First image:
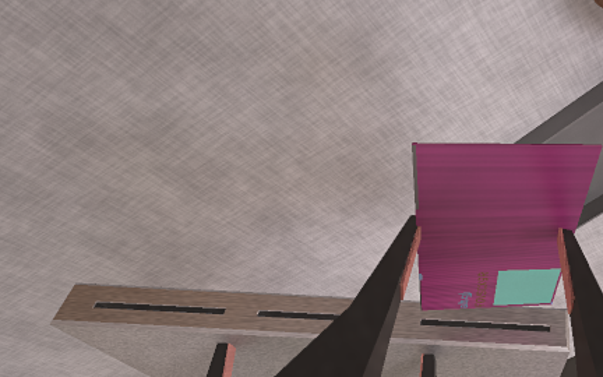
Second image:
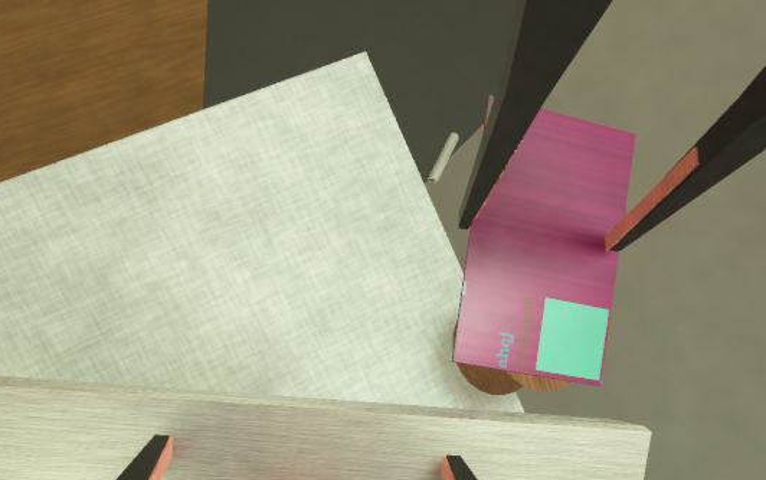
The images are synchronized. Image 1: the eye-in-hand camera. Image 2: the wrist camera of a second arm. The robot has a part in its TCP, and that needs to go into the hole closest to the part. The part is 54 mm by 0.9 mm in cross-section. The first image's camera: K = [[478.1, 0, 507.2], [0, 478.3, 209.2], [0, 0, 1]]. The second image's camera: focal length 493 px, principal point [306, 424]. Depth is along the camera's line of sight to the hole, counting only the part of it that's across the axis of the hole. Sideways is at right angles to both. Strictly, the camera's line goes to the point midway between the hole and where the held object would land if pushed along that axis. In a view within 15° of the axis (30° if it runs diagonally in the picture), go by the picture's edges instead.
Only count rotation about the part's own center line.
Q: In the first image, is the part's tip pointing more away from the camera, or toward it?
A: Away
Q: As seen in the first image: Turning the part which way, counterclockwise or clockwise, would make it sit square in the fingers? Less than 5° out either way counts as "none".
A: Clockwise
